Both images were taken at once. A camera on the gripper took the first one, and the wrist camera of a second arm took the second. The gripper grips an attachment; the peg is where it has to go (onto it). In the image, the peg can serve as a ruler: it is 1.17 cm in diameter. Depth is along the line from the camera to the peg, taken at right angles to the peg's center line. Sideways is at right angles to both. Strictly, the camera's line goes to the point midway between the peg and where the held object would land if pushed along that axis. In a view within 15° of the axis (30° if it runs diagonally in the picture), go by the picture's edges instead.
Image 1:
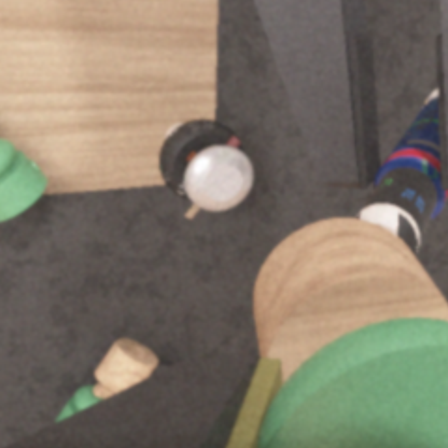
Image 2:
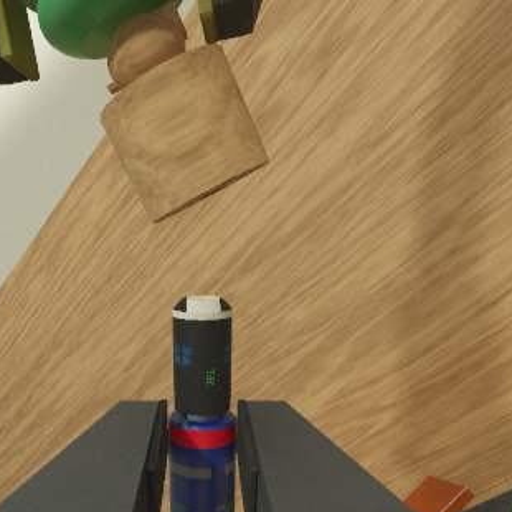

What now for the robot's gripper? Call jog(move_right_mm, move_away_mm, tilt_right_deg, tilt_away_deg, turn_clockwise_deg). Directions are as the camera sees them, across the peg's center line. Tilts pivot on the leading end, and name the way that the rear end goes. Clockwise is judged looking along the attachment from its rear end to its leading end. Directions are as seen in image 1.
jog(1.6, -0.1, -22, 16, 0)
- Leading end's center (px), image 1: (339, 296)
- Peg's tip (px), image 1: (380, 244)
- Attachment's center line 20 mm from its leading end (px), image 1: (370, 372)
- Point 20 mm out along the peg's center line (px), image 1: (347, 306)
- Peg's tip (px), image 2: (202, 297)
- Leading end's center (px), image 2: (209, 194)
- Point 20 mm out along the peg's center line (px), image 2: (202, 186)
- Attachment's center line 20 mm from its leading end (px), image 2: (157, 80)
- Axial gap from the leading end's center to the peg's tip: 18.7 mm
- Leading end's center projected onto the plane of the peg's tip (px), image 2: (209, 298)
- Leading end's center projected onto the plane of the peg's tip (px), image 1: (371, 240)

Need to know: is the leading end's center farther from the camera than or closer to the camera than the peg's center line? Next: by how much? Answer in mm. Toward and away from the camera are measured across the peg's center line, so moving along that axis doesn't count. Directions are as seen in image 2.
0.7 mm closer

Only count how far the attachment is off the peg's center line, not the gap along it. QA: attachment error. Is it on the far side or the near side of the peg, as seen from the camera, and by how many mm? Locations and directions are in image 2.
Near side, 0.7 mm
